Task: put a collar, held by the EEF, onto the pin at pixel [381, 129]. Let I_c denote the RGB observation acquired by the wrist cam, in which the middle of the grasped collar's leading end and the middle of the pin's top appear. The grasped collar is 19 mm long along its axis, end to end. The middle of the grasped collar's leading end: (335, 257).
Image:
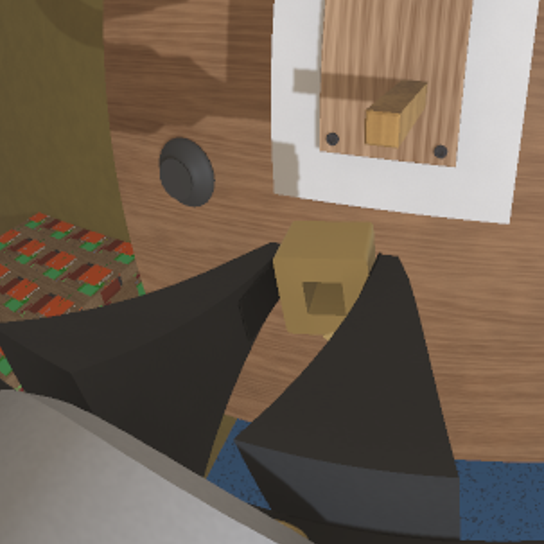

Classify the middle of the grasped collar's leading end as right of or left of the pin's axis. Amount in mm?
Left, 14.6 mm
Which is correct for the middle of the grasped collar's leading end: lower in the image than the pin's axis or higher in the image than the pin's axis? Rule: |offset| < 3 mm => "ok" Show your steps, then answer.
Leading end at (335, 257), pin at (381, 129)
Gap along the axis ≈ 4.3 mm
Pushed straight on, it lands at (340, 249)
Its miss has a component of 121.7 px down in the image
Scale that way ≈ 3.72 px/mm
Offset = 121.7 / 3.72 = 32.7 mm
Final answer: Lower
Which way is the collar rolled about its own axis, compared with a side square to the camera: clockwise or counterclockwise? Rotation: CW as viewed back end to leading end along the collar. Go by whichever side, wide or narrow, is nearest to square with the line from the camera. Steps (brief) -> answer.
Across its leading end, its midline runs from (296, 256) to (375, 258)
Square to the camera, that would run from (297, 244) to (374, 269)
So it's rolled about 19° counterclockwise
Final answer: Counterclockwise
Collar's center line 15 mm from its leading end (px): (326, 289)
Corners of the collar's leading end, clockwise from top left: (291, 219), (373, 221), (378, 291), (302, 289)
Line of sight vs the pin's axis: 21°
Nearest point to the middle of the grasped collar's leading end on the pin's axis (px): (376, 134)
